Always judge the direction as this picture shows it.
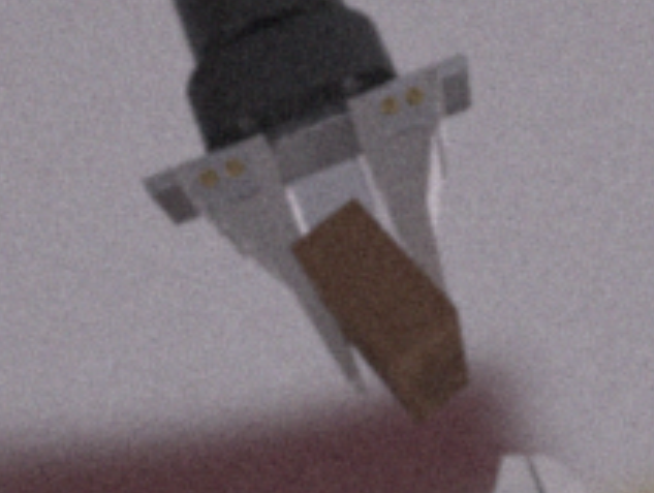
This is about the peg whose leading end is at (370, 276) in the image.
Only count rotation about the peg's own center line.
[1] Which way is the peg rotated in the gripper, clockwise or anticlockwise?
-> anticlockwise
